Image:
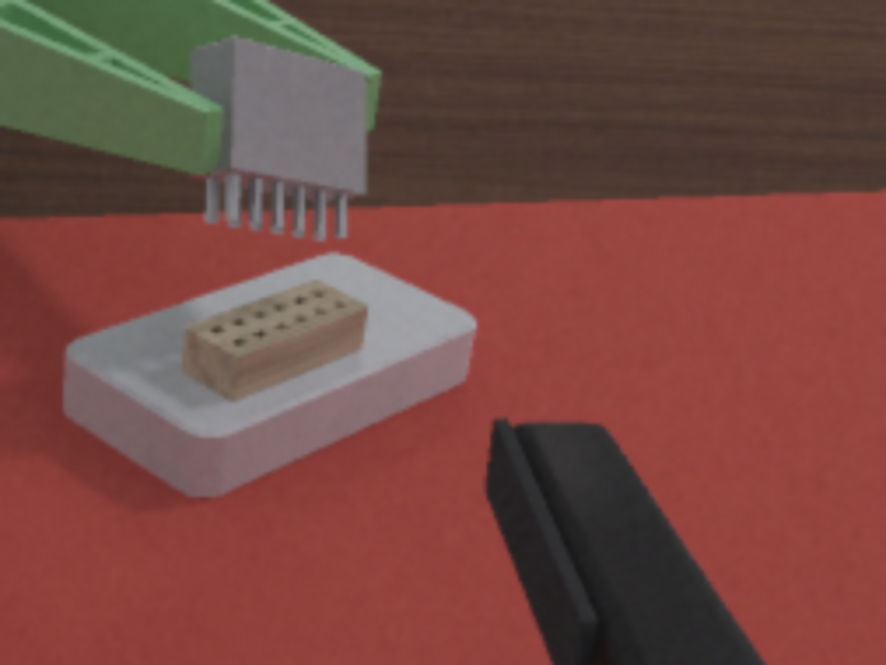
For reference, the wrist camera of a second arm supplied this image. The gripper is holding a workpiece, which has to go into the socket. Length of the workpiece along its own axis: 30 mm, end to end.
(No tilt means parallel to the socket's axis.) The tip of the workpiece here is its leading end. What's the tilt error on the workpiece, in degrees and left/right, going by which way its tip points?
6° right
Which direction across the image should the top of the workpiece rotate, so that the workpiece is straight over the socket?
Right
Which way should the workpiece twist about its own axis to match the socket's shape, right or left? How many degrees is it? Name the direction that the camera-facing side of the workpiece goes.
Right, 5 deg
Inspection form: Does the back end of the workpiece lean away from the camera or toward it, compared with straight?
The back end leans 32° away from the camera.
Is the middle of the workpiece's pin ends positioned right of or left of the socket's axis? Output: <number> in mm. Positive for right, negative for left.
-2
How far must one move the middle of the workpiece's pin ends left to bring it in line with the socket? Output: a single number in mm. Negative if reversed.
-2
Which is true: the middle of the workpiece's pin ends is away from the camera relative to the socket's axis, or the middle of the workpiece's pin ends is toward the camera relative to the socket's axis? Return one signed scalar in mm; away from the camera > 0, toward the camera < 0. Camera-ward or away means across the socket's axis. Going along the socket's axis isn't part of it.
4
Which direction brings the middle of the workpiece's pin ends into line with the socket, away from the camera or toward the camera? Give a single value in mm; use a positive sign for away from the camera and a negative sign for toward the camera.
-4
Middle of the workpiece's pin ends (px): (277, 230)
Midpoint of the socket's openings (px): (279, 316)
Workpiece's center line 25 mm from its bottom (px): (280, 88)
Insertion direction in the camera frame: [-0.09, 0.90, 0.42]
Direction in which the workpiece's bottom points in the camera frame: [-0.03, 0.99, -0.13]
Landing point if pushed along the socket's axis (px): (268, 305)
